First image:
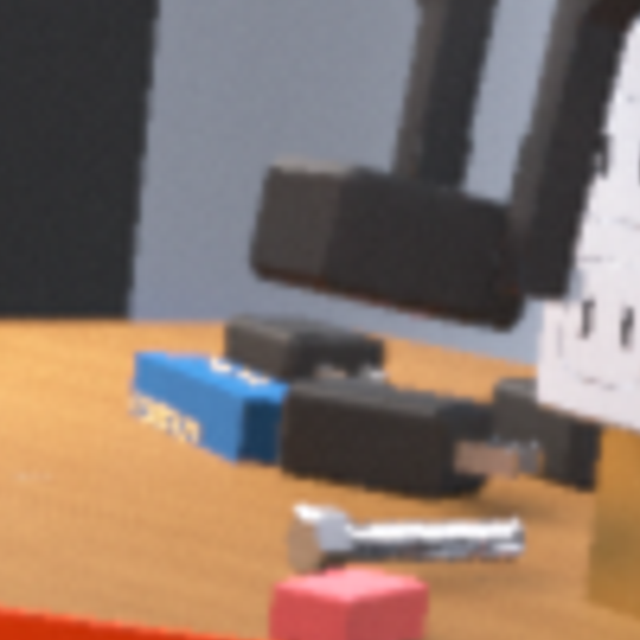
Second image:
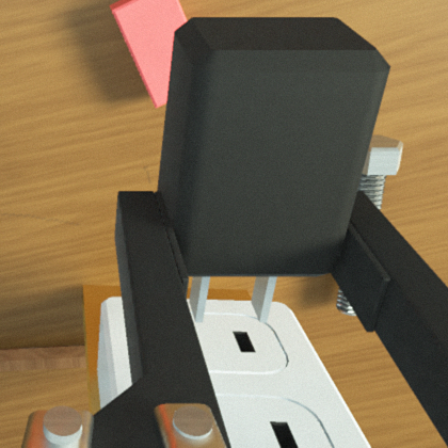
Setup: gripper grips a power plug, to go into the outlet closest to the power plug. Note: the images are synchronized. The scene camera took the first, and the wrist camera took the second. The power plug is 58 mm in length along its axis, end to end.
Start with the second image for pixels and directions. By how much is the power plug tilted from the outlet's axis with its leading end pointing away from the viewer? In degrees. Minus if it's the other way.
8
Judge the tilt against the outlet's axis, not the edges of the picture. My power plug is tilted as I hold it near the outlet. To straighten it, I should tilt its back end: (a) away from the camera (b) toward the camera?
a
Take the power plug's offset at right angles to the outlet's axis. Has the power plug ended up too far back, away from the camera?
No
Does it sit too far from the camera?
No.
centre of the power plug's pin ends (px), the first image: [562, 285]
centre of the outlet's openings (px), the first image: [606, 323]
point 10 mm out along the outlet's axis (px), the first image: [562, 320]
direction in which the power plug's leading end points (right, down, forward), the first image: [0.79, 0.15, 0.59]
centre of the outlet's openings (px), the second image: [214, 340]
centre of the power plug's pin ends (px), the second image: [227, 313]
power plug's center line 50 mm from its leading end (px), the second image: [269, 79]
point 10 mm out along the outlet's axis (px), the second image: [219, 300]
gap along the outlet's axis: 11 mm
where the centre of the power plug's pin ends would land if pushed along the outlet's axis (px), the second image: [220, 358]
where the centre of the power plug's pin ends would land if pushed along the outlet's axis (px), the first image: [610, 288]
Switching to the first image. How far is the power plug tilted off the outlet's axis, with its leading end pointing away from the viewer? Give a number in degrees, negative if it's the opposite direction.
1
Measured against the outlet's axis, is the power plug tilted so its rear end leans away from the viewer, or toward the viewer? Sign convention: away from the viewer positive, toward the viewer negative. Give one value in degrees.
-1
